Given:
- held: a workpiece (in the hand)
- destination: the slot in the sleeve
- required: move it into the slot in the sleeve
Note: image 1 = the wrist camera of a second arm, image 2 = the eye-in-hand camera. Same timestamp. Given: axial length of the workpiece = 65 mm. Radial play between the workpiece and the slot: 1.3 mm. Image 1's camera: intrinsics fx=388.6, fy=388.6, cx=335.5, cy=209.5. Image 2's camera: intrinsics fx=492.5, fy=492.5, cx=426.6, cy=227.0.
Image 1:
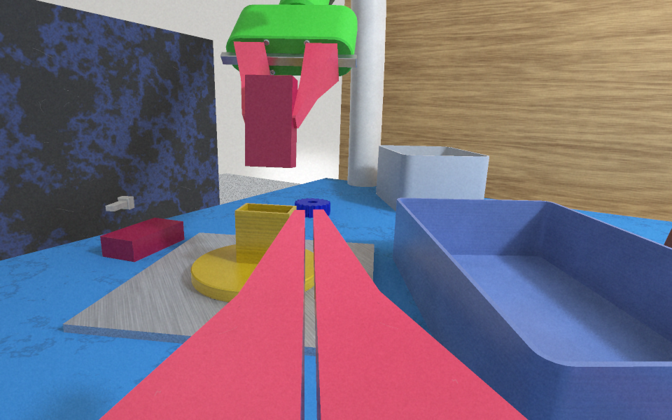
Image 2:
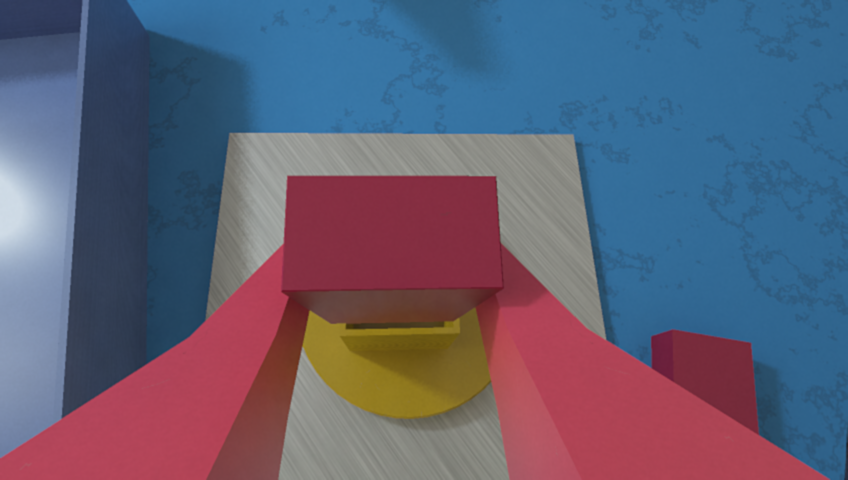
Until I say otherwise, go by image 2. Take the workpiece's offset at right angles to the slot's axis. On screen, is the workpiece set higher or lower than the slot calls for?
lower
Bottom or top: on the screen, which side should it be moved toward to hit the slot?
top
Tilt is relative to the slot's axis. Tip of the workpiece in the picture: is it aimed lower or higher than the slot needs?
higher
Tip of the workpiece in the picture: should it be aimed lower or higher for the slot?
lower
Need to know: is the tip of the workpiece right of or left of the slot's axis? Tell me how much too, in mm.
left, 2.3 mm
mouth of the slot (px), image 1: (266, 208)
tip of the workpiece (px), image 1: (271, 166)
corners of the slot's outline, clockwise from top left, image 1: (238, 210), (247, 203), (293, 206), (287, 213)
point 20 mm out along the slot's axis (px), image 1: (266, 182)
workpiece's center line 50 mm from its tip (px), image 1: (272, 98)
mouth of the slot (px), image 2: (399, 297)
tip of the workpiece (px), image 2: (392, 289)
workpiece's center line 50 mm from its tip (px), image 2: (393, 251)
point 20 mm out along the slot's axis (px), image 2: (400, 283)
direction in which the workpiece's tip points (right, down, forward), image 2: [-0.07, 0.26, 0.96]
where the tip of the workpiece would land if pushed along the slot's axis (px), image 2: (392, 311)
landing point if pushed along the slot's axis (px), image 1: (271, 206)
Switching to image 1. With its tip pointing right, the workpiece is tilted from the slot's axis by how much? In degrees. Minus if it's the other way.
-1
